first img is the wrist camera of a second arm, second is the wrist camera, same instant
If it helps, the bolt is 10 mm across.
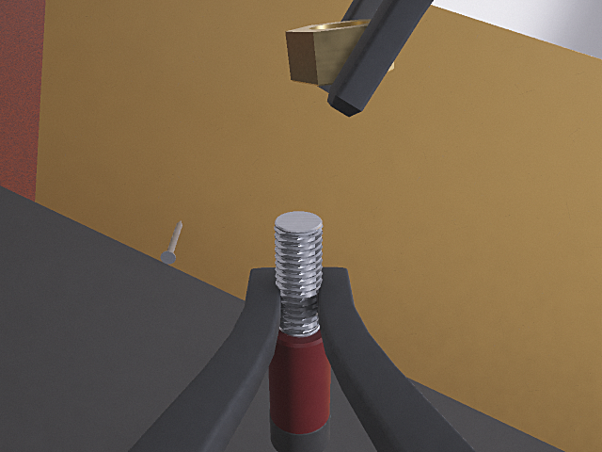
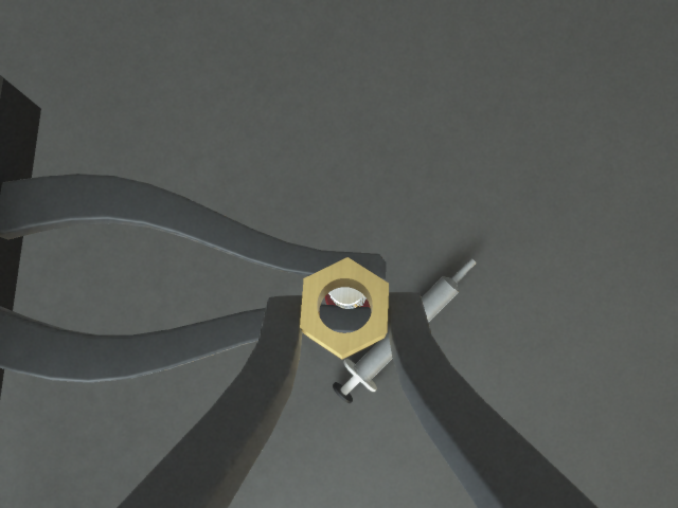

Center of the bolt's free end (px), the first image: [298, 220]
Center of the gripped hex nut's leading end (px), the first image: [342, 75]
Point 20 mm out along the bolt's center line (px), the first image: [297, 121]
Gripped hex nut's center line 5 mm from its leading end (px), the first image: [340, 46]
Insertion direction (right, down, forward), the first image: [0.01, 0.90, 0.43]
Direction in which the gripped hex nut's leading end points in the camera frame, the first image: [0.11, 0.90, 0.41]
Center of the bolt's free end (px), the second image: [347, 285]
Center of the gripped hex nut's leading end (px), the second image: [345, 312]
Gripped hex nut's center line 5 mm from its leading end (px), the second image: [344, 308]
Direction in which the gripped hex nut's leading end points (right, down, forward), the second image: [0.01, 0.25, 0.97]
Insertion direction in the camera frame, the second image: [0.04, 0.15, 0.99]
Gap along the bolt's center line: 28.0 mm
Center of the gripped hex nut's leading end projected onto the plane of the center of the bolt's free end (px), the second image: [348, 318]
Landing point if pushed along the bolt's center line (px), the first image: [338, 218]
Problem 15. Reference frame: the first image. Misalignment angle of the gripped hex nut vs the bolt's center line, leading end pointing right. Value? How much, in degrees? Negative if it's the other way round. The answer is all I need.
+6.1
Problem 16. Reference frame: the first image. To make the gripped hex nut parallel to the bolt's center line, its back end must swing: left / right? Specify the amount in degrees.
Right, 6.1°
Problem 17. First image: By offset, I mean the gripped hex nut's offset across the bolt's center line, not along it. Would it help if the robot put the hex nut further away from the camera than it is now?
No
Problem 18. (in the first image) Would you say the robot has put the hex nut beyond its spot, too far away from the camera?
Yes
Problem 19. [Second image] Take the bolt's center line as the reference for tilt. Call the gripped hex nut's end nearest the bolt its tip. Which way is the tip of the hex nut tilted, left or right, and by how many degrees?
Left, 1.5 degrees
